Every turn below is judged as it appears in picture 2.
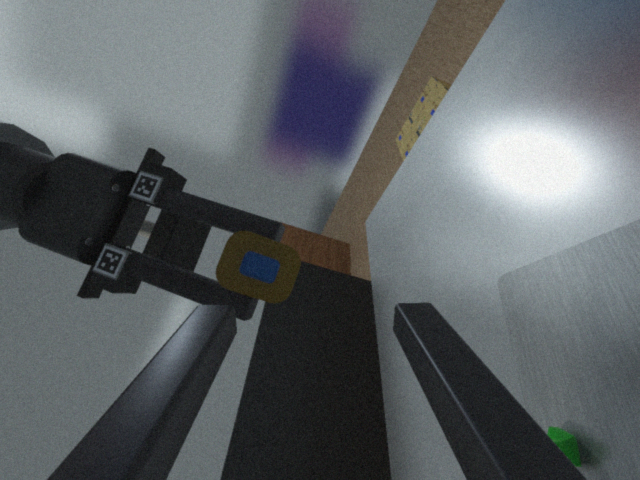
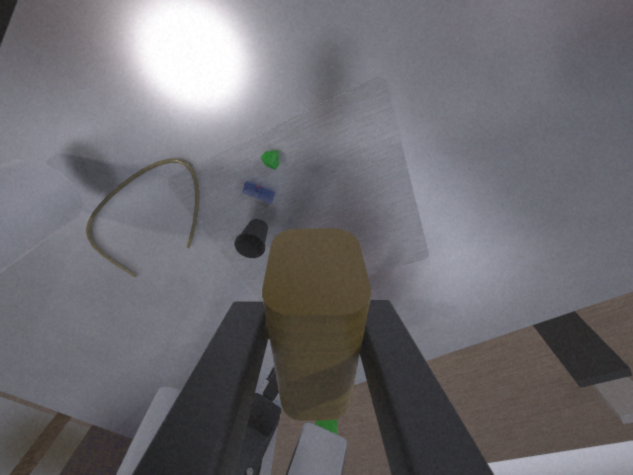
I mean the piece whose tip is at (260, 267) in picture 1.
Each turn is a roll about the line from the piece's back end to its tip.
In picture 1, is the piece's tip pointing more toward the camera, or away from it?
Toward
